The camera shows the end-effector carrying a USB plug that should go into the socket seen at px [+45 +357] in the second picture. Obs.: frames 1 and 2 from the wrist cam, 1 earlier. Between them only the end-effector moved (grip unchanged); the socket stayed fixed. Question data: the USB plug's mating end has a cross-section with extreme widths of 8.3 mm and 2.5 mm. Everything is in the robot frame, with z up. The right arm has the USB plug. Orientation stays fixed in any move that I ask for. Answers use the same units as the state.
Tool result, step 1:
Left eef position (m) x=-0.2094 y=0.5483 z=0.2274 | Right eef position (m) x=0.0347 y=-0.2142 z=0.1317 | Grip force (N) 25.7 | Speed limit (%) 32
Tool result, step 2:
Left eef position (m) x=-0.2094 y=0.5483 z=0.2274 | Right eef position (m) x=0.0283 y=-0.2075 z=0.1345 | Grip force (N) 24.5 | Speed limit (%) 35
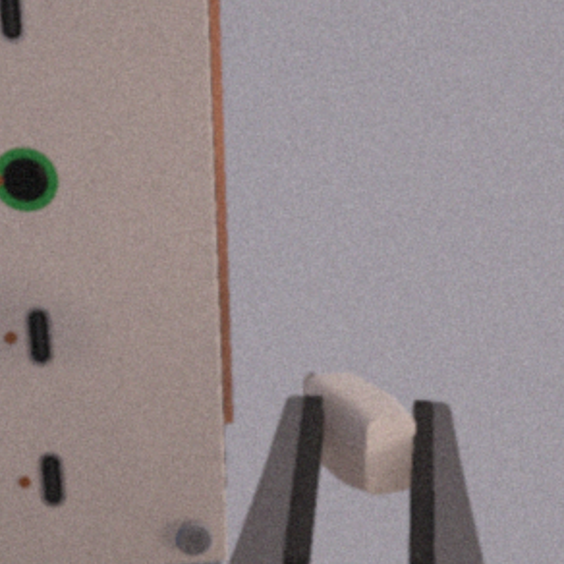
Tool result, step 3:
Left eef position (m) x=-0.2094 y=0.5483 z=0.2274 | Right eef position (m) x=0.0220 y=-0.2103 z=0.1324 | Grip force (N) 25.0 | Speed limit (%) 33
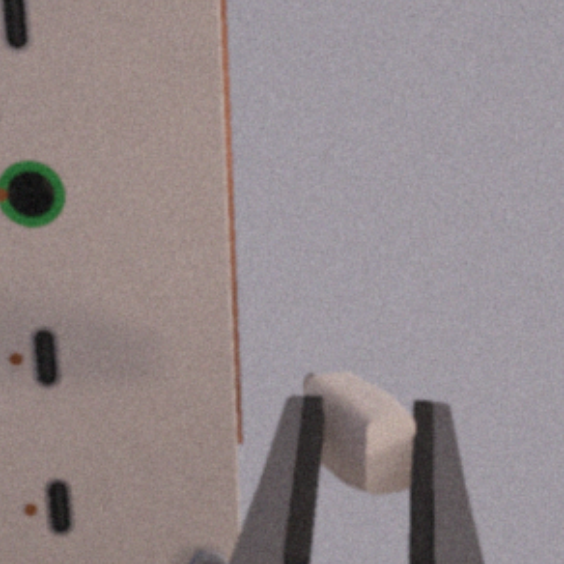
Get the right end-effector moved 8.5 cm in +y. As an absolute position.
x=0.0220 y=-0.1253 z=0.1324
